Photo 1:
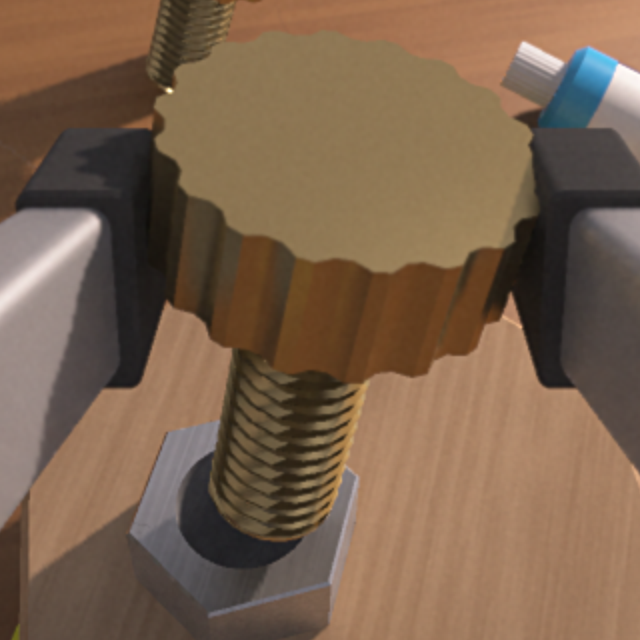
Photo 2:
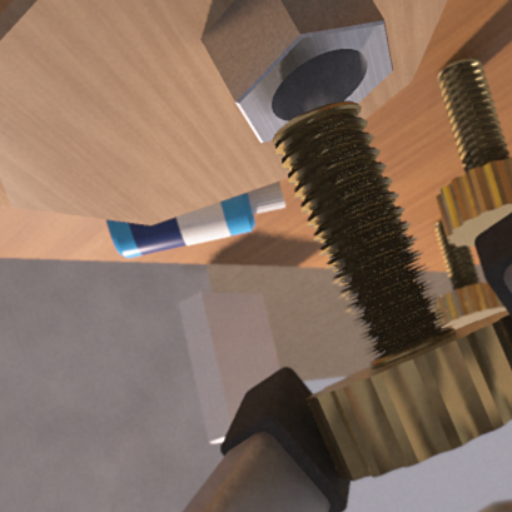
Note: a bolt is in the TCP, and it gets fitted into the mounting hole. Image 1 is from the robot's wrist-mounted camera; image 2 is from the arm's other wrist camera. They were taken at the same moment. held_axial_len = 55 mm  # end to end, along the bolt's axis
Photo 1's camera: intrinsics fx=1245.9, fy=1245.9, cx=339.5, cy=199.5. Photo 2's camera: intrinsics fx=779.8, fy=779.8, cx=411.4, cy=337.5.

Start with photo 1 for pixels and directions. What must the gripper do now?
Tilt the bolt's rear end 9.2° to the left and 9.2° toward the viewer, pivoting on its tip. Move the bolt 0.35 cm to the left and 0.10 cm away from the viewer. Then push it straight in.
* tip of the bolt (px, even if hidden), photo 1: (272, 490)
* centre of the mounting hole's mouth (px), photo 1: (245, 503)
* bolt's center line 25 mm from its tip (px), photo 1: (304, 349)
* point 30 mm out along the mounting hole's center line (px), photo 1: (237, 371)
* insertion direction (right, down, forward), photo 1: [-0.03, 0.66, 0.75]
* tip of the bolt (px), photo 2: (315, 122)
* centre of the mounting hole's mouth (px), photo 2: (320, 86)
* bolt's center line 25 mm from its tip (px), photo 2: (376, 264)
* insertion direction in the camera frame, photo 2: [-0.48, -0.86, 0.17]
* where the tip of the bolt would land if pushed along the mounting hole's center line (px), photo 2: (301, 97)
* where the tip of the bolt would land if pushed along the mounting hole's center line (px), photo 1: (272, 509)
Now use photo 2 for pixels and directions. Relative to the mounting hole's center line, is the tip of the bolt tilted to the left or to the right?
right
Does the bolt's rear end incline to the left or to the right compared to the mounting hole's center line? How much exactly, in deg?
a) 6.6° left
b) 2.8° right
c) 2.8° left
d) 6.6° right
a
